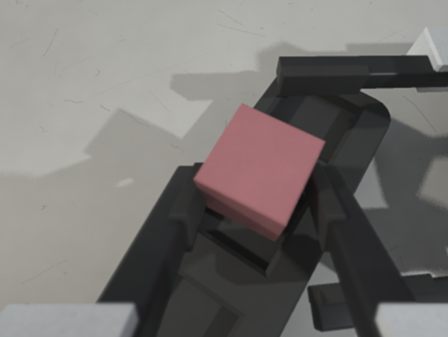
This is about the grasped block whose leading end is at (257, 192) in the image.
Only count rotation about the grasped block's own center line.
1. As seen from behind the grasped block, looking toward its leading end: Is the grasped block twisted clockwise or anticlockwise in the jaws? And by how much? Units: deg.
clockwise, 27 deg
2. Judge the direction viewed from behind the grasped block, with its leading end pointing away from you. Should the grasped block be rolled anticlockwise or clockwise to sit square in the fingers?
anticlockwise
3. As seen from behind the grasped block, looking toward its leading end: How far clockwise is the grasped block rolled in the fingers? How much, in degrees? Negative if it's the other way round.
+27
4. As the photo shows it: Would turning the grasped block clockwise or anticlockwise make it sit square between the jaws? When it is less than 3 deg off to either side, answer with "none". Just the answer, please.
anticlockwise
